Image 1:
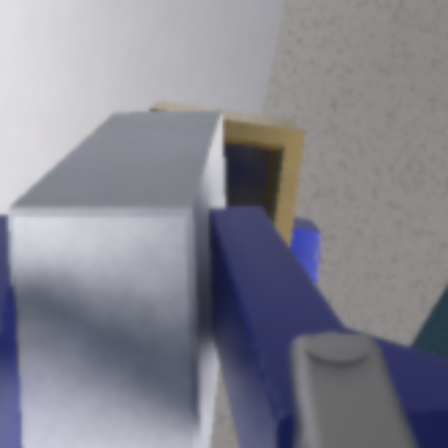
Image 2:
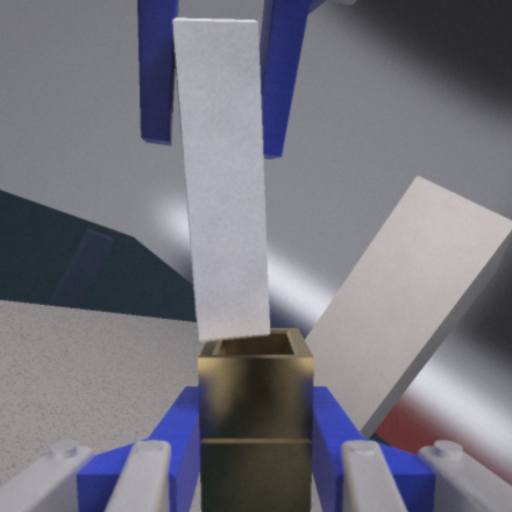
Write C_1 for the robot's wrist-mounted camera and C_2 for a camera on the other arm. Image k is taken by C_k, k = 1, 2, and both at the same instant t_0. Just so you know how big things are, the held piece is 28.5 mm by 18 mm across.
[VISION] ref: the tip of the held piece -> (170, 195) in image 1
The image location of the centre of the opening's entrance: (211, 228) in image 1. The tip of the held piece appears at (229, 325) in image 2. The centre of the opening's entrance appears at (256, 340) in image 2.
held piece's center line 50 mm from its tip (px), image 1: (132, 288)
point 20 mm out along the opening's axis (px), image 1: (213, 249)
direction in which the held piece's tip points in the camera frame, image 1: [0.16, -0.03, 0.99]
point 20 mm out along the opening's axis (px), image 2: (256, 267)
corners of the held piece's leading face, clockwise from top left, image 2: (198, 316), (250, 311), (267, 335), (202, 341)
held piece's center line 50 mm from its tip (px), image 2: (217, 137)
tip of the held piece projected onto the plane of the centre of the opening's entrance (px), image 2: (229, 336)
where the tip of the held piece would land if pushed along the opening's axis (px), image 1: (171, 192)
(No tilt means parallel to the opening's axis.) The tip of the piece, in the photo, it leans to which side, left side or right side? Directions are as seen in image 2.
right
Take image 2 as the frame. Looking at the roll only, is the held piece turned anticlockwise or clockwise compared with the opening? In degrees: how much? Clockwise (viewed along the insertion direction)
anticlockwise, 10°
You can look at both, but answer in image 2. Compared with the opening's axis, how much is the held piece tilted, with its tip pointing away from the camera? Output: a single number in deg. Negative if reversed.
5
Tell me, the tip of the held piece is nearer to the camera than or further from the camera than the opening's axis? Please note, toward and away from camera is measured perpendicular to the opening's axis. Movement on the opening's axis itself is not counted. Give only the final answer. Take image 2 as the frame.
further
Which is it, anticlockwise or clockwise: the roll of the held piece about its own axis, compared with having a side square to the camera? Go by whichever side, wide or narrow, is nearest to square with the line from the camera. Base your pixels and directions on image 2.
anticlockwise
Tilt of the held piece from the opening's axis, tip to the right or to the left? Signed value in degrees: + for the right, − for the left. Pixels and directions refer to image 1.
3
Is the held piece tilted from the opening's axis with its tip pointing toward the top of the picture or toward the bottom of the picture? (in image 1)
up
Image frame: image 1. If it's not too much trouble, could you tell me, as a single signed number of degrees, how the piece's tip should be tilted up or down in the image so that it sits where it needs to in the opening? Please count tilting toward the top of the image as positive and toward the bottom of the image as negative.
-5°
